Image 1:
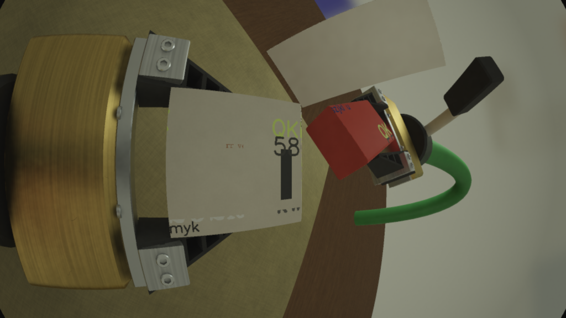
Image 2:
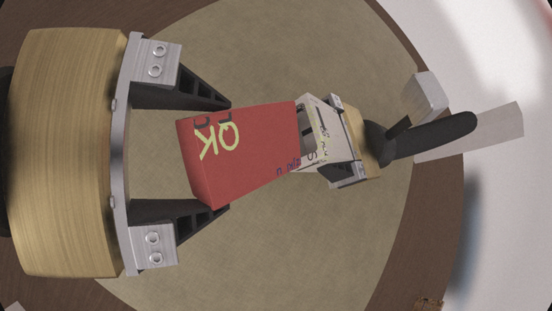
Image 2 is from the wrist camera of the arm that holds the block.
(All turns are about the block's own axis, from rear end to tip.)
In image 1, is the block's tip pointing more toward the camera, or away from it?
toward
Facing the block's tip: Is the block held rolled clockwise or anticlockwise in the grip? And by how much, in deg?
anticlockwise, 7°
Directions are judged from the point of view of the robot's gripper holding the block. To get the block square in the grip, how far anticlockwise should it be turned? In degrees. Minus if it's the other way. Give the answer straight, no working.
7
